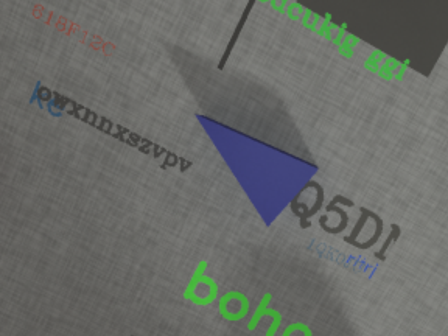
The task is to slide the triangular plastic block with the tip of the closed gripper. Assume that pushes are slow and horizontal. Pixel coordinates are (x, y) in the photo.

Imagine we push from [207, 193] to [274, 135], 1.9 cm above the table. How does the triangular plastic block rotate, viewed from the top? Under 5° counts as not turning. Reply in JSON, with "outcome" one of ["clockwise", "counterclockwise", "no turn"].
{"outcome": "clockwise"}
